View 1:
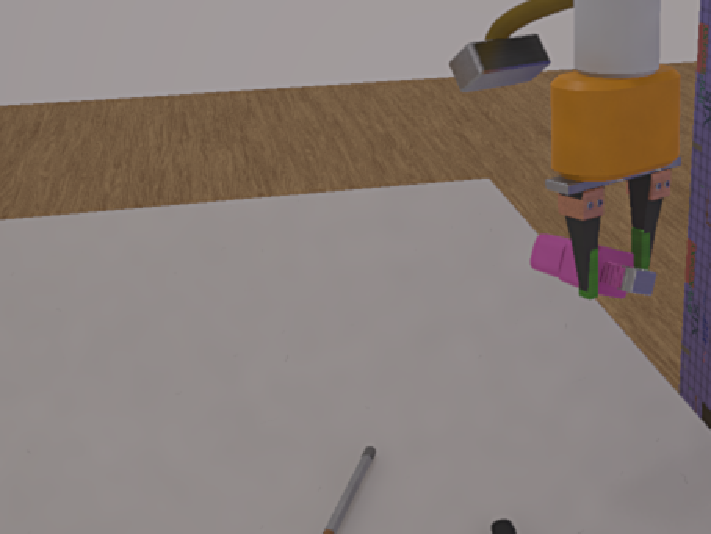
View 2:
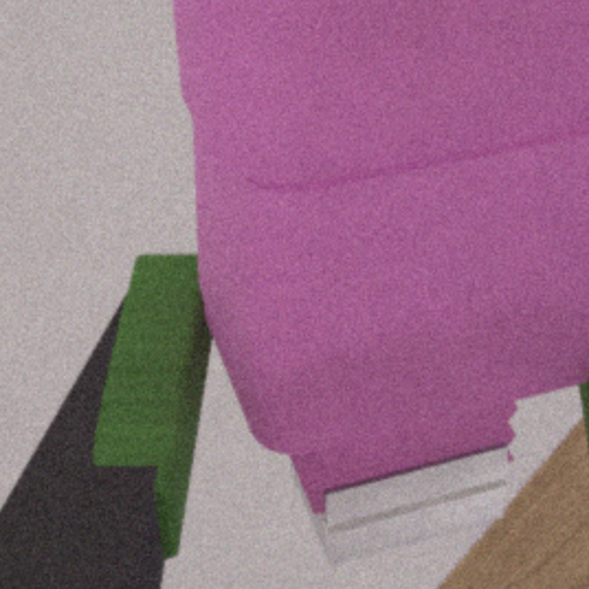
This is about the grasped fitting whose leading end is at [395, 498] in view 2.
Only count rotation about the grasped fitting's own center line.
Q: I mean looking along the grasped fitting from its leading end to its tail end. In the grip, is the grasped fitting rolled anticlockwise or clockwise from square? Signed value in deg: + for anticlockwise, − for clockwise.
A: -20
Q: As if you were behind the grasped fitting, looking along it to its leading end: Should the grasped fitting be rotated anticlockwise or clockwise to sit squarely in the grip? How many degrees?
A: 20 degrees clockwise
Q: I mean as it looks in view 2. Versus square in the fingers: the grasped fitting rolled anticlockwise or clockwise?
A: Anticlockwise
